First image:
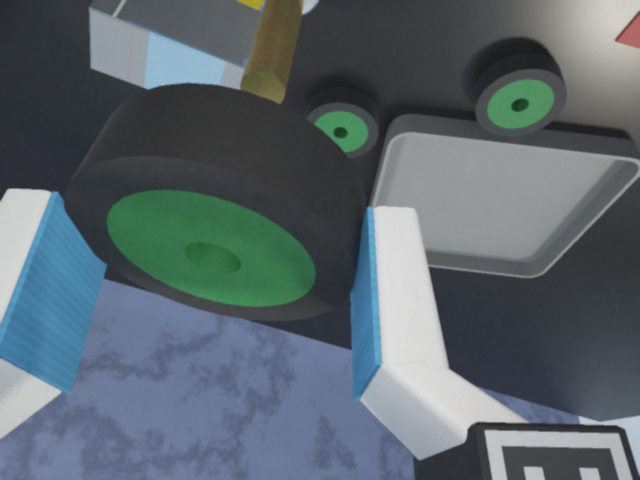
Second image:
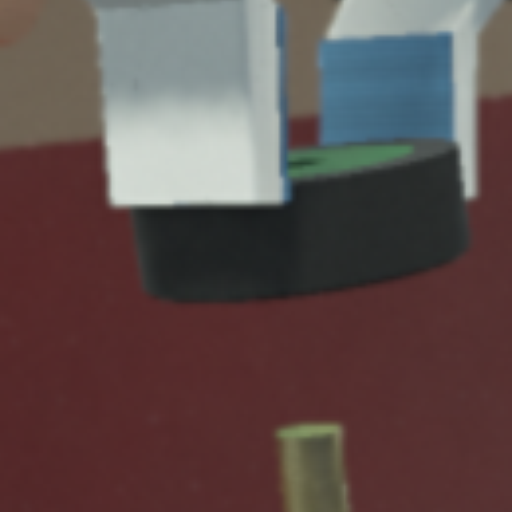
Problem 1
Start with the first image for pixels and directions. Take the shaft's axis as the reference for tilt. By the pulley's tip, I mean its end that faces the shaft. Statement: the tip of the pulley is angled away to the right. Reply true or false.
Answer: true

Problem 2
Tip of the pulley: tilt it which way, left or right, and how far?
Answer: 4° to the left

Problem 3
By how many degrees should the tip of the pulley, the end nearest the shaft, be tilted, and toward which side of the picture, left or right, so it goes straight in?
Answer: 4° to the left

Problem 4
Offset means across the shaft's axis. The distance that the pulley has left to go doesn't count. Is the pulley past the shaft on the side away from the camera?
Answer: Yes
